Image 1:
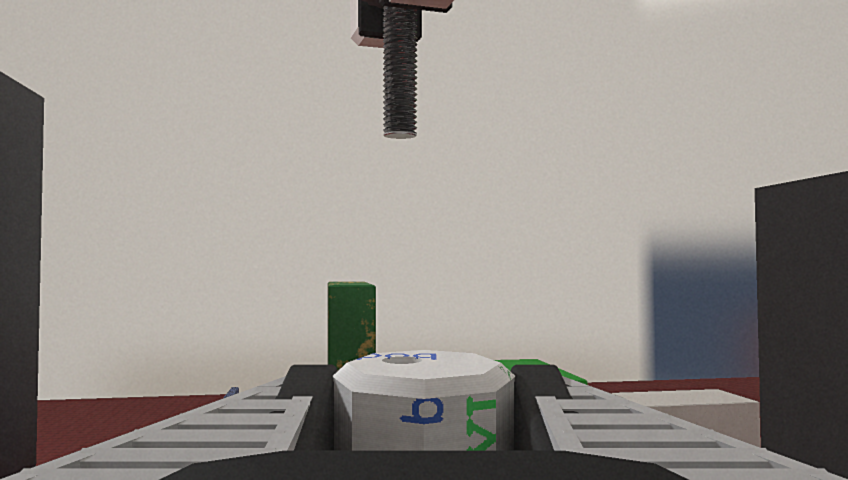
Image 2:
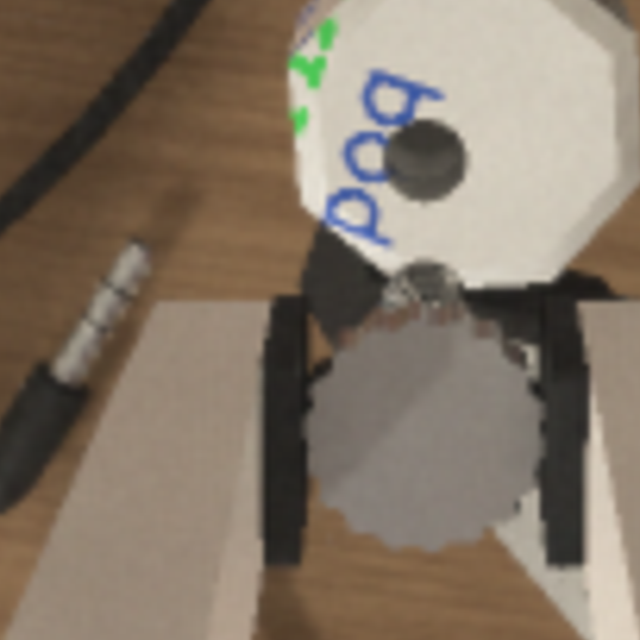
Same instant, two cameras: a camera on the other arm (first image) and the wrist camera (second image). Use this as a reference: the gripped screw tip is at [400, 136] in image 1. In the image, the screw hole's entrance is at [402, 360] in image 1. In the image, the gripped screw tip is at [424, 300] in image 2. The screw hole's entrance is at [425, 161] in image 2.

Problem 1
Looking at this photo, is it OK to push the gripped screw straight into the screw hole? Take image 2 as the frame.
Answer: Yes. It's lined up and straight, so guide it straight in.
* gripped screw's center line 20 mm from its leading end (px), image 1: [400, 19]
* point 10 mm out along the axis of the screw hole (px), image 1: [402, 301]
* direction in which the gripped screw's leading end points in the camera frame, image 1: [0.00, 1.00, 0.00]
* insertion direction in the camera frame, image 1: [0.00, 1.00, 0.00]
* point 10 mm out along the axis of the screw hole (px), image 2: [424, 191]
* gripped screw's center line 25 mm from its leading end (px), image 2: [424, 419]
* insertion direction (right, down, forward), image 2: [0.01, -0.32, 0.95]
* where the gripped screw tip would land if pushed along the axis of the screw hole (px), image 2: [424, 165]
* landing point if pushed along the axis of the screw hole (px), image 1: [400, 360]

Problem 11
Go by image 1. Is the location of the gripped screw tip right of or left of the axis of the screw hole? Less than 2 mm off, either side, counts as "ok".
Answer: ok
